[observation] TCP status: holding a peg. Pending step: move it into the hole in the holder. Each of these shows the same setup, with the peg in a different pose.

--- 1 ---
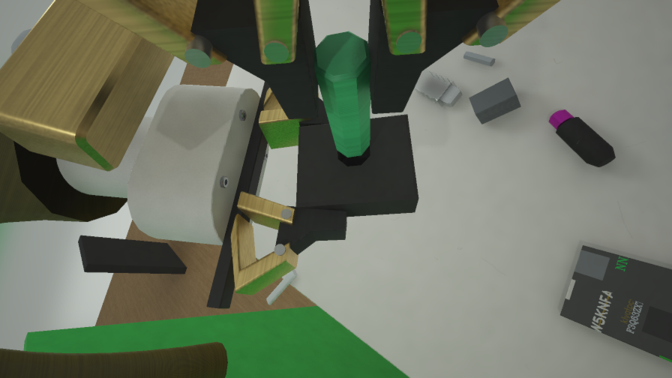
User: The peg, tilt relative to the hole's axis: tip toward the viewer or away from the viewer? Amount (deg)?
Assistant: away, 8°
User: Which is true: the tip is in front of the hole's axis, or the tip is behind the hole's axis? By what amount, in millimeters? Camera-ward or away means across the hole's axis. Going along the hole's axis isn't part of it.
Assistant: behind, 1.5 mm
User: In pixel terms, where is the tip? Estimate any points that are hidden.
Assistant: (352, 142)

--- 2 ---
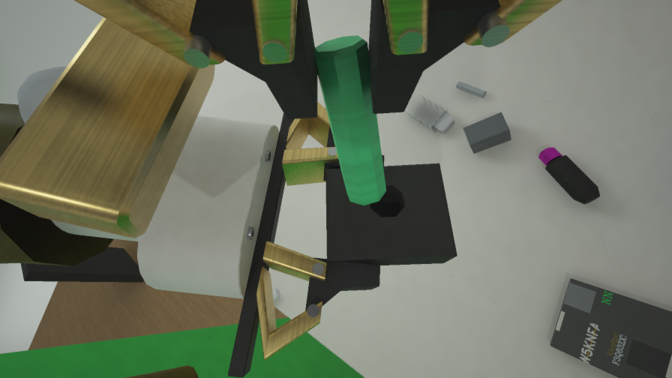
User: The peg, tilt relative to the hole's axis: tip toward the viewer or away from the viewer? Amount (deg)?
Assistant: toward, 24°
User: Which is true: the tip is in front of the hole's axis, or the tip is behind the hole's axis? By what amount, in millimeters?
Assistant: in front, 3.9 mm
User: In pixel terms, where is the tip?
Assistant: (366, 193)

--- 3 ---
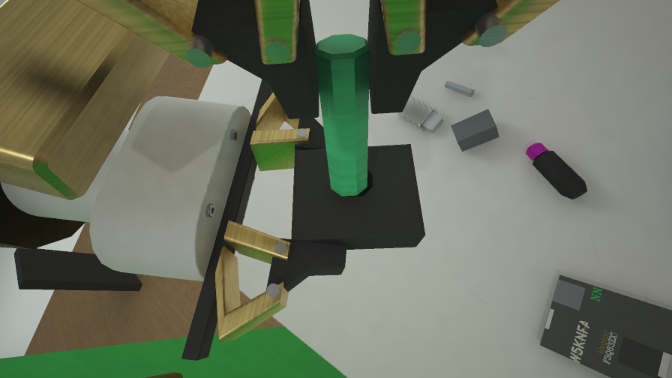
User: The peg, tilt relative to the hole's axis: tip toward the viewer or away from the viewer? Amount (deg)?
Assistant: toward, 17°
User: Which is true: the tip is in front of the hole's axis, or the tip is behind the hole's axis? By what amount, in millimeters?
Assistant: in front, 3.2 mm
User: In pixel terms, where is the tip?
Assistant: (348, 184)

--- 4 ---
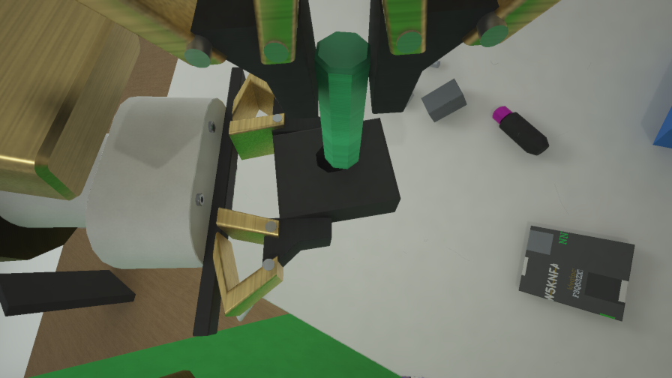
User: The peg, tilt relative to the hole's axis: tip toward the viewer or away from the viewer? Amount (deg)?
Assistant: 0°
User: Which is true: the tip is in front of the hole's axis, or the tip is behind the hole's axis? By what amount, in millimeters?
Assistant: in front, 2.1 mm
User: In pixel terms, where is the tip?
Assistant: (342, 154)

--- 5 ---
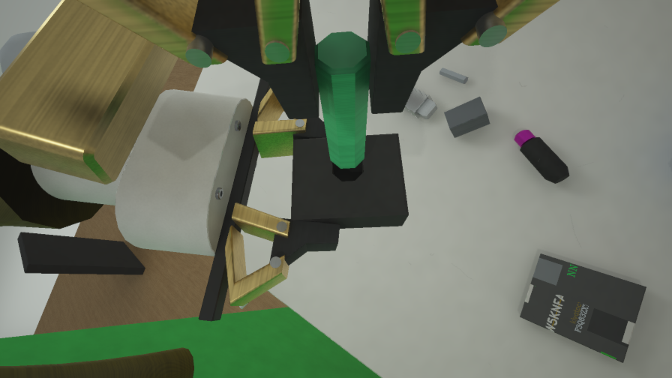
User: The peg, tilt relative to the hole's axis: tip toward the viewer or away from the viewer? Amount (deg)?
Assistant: 0°
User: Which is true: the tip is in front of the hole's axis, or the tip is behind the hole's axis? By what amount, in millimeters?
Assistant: 0.0 mm
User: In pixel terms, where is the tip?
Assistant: (347, 154)

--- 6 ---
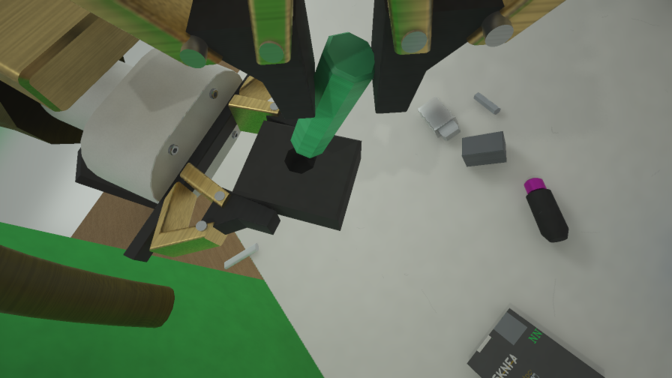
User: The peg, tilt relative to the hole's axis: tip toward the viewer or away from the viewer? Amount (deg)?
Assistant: away, 13°
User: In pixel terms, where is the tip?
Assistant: (308, 142)

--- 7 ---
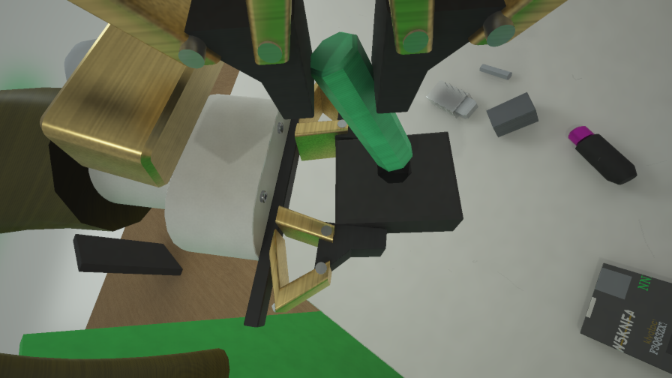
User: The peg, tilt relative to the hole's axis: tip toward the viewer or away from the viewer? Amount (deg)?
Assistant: toward, 1°
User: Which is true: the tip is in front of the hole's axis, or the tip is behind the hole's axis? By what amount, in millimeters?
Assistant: in front, 0.1 mm
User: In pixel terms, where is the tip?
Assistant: (395, 155)

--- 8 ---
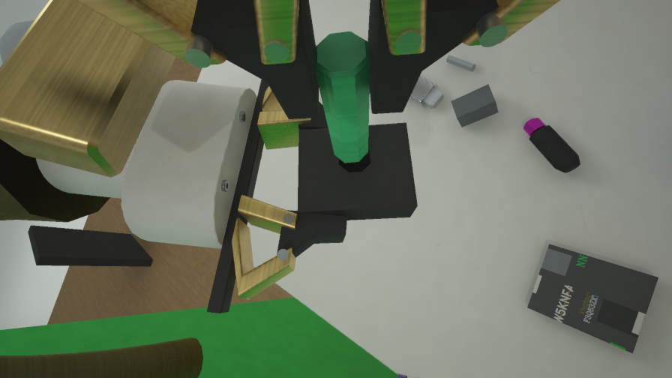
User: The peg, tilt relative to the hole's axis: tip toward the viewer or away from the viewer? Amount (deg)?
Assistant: away, 2°
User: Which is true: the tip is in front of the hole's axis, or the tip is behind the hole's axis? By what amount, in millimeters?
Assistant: behind, 0.3 mm
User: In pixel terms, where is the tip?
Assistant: (350, 148)
